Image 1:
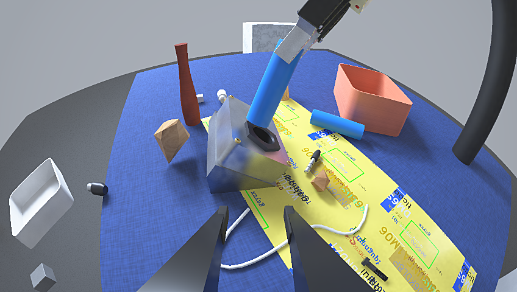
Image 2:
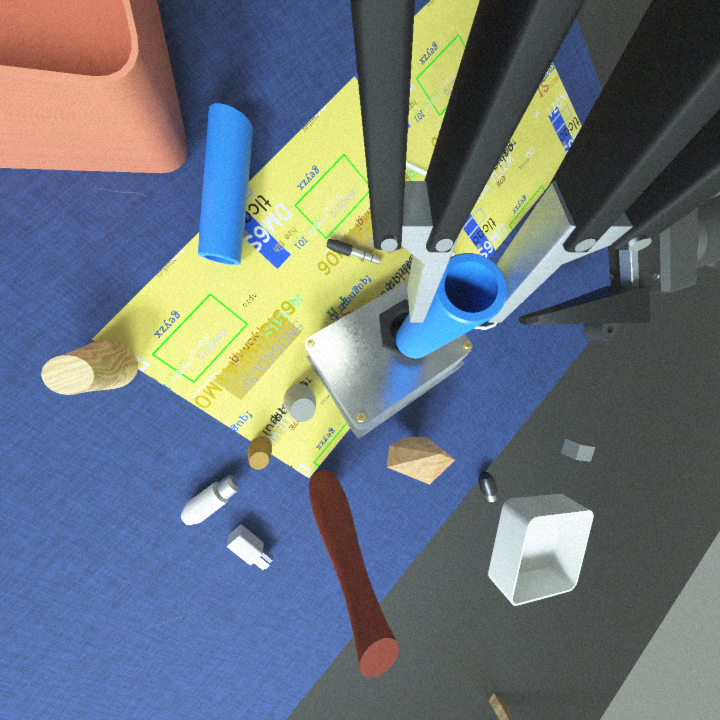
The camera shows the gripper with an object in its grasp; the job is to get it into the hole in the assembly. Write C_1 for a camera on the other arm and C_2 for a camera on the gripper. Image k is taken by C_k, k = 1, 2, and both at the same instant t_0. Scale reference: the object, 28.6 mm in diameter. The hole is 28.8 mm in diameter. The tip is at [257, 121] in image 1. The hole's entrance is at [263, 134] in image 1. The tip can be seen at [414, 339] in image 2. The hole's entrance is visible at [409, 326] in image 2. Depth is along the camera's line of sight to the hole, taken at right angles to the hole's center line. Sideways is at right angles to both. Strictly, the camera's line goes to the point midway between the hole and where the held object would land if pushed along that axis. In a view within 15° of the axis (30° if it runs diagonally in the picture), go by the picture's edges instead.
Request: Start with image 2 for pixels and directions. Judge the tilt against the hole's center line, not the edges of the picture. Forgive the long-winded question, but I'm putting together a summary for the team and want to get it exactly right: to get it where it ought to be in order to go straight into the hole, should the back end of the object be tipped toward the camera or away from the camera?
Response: Away

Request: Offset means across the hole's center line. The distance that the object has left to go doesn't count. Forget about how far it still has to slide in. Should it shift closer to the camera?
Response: No

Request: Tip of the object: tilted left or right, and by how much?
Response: Left by 6°

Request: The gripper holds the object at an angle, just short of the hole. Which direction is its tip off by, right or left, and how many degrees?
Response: Left, 6 degrees

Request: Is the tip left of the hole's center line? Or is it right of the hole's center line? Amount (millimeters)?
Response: right, 7 mm

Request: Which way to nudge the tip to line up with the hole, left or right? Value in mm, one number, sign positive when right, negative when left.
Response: -7
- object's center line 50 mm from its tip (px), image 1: [274, 82]
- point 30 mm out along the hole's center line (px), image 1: [279, 115]
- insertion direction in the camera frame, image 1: [-0.57, 0.68, 0.46]
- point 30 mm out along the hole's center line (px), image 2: [417, 305]
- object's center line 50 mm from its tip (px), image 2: [434, 320]
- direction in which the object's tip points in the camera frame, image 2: [-0.01, 0.13, 0.99]
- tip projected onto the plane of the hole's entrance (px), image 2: [412, 344]
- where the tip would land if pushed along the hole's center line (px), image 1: [253, 126]
